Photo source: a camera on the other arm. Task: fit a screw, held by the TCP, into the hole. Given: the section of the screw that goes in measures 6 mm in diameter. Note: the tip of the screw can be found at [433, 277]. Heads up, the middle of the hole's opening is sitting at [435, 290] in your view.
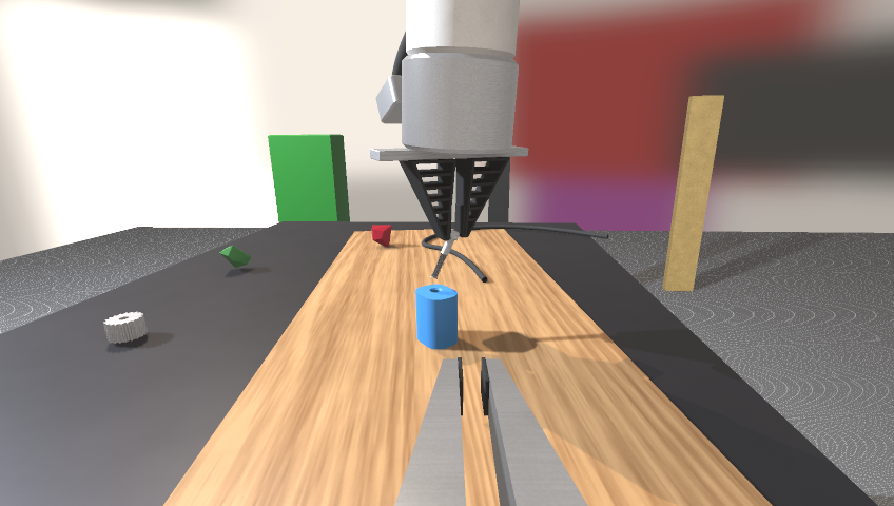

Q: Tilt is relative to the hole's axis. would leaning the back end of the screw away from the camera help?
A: no

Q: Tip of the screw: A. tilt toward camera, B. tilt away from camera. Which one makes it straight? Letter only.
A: B

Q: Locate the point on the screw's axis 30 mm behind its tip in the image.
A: [450, 239]

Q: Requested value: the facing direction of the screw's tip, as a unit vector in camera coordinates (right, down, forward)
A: [-0.40, 0.92, -0.05]

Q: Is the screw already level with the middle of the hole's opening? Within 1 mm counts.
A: no

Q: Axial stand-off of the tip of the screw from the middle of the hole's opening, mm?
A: 9.5 mm

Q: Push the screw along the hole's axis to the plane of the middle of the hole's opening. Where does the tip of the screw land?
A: [434, 290]
